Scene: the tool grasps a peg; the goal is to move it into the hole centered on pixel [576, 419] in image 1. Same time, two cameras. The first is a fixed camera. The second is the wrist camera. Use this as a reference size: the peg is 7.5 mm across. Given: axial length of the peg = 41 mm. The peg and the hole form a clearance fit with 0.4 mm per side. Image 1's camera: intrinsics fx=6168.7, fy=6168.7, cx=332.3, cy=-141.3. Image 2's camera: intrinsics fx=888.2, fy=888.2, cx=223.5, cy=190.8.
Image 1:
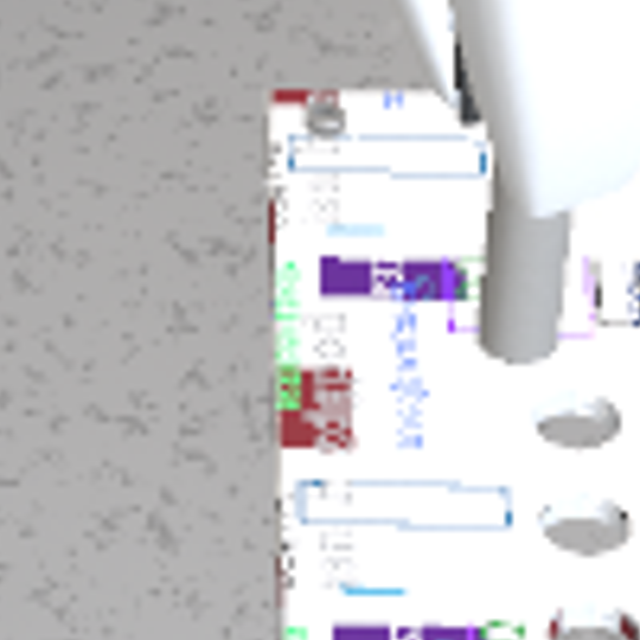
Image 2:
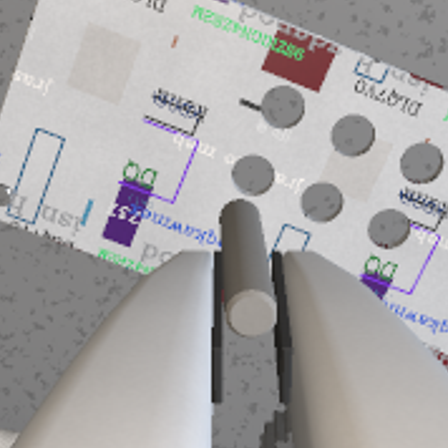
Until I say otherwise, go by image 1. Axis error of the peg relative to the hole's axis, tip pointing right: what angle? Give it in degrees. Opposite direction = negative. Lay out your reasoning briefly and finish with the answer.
Tip at (516,342)
10 mm back along its center line: (525,258)
If it were straight, that would be at (524,256)
The difference has a component of 1.5 px right
At about 11.22 px/mm, that's 1.5 / 11.22 = 0.1 mm
Its tail end leans asin(0.1 / 10) = 1° that way, so its tip points left
Final answer: -1
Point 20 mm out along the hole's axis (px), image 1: (592,247)
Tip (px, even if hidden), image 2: (239,217)
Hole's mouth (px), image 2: (253,175)
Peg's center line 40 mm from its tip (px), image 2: (251,313)
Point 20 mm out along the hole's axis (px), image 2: (256,210)
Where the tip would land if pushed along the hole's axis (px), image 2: (239,202)
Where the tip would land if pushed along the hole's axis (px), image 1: (510,415)
